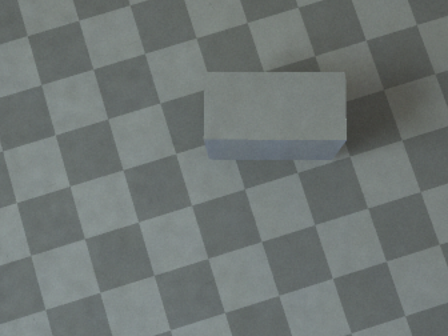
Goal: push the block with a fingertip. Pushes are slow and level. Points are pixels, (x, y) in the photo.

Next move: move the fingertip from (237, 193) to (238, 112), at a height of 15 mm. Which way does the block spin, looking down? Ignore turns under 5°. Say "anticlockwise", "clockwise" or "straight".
clockwise

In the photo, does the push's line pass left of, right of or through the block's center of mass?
Left of it

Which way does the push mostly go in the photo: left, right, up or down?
up
